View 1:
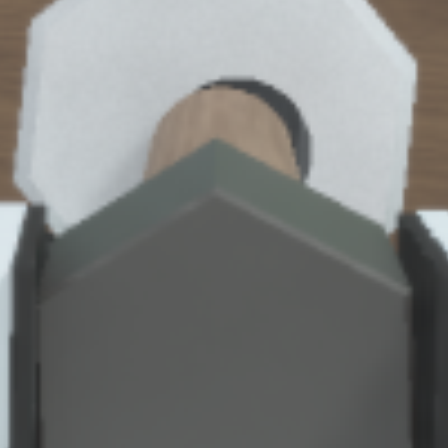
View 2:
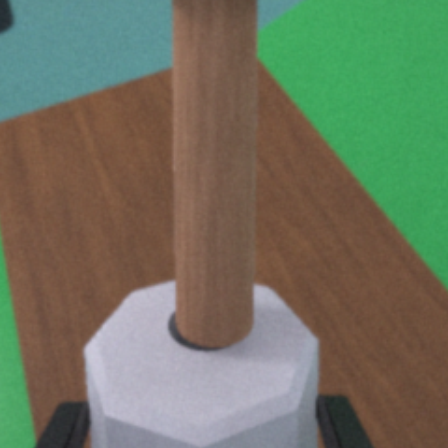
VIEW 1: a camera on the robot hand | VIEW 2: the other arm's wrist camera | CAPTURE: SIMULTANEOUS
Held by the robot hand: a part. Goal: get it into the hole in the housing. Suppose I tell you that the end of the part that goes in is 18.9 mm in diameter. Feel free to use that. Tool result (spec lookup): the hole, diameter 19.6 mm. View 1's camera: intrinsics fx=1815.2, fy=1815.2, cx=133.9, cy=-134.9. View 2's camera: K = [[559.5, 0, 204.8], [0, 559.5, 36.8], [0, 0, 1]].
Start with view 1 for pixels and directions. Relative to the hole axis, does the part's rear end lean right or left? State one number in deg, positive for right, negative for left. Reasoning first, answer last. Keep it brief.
Tip at (220, 159)
50 mm back along its center line: (222, 245)
If it were straight, that would be at (224, 232)
The difference has a component of 2.9 px left
At about 9.71 px/mm, that's 2.9 / 9.71 = 0.3 mm
Its rear end leans asin(0.3 / 50) = 0° that way
Answer: 0

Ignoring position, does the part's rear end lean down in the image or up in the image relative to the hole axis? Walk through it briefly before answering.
Tip at (220, 159)
50 mm back along its center line: (222, 245)
If it were straight, that would be at (224, 232)
The difference has a component of 13.5 px down in the image
At about 9.72 px/mm, that's 13.5 / 9.72 = 1.4 mm
Its rear end leans asin(1.4 / 50) = 2° that way, so its tip points up in the image
Answer: down

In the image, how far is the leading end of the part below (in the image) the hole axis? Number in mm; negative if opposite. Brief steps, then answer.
Tip at (220, 159), hole at (237, 151)
Gap along the axis ≈ 1.9 mm
Pushed straight in, it lands at (220, 157)
Its miss has a component of 6.1 px down in the image
Scale that way ≈ 7.61 px/mm
Offset = 6.1 / 7.61 = 0.8 mm
Answer: +0.8

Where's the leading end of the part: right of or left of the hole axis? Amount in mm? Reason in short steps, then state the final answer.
Tip at (220, 159), hole at (237, 151)
Gap along the axis ≈ 1.9 mm
Pushed straight in, it lands at (220, 157)
Its miss has a component of 17.0 px left
Scale that way ≈ 7.6 px/mm
Offset = 17.0 / 7.6 = 2.2 mm
Answer: left, 2.2 mm

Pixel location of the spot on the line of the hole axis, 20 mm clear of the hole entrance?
(240, 175)

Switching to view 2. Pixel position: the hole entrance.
(207, 323)

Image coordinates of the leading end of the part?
(214, 320)

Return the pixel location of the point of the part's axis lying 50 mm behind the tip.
(214, 121)

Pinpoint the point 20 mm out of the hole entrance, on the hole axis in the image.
(205, 248)

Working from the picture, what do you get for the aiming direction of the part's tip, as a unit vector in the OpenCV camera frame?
[0.00, 0.99, 0.16]

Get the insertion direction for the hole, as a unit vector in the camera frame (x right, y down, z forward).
[0.03, 0.99, 0.16]

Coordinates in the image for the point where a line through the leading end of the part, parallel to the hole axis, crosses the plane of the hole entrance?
(214, 327)

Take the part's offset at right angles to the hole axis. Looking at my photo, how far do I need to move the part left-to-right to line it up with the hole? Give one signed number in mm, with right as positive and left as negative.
-1.8 mm

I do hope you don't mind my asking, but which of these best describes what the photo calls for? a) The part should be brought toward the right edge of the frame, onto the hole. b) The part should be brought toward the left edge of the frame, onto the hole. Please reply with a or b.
b
